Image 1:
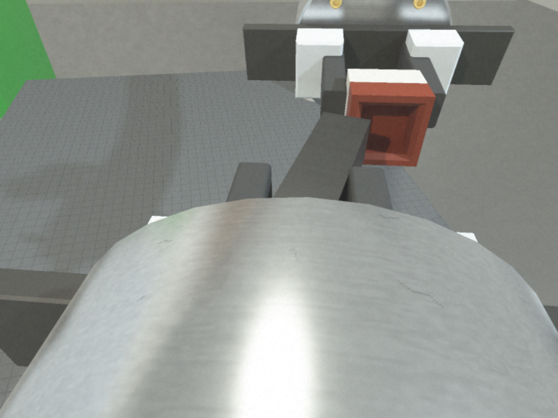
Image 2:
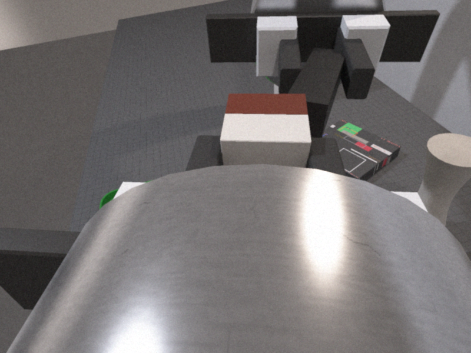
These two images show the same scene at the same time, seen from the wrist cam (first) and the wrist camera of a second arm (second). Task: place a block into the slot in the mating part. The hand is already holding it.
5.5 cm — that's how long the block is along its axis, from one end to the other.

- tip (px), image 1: (344, 136)
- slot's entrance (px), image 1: (386, 132)
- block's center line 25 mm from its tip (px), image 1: (321, 184)
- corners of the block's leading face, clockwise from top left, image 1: (323, 111), (370, 119), (364, 159), (321, 150)
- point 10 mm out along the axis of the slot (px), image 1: (390, 148)
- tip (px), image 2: (303, 120)
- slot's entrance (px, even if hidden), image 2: (265, 124)
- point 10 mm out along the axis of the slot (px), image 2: (266, 108)
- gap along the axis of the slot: 3 mm
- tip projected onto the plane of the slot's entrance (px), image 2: (304, 125)
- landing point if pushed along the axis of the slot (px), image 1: (344, 131)
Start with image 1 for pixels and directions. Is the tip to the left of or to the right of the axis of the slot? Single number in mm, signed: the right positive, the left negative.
-13
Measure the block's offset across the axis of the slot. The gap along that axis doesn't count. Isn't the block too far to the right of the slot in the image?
No
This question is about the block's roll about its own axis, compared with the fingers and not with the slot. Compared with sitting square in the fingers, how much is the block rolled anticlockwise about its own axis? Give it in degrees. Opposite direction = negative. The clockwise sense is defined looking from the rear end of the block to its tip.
1
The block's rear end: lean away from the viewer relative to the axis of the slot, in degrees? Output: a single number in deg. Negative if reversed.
1
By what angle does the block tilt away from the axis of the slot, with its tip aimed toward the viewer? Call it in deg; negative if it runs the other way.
1
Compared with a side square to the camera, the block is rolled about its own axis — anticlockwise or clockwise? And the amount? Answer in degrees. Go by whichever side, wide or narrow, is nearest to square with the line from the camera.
anticlockwise, 16 degrees
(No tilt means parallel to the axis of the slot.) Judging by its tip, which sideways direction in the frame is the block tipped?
Right
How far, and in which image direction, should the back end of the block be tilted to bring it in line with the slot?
17° to the right
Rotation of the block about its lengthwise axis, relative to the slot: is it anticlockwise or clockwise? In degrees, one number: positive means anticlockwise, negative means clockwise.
0
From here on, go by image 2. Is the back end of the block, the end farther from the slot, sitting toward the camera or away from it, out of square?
Away from it
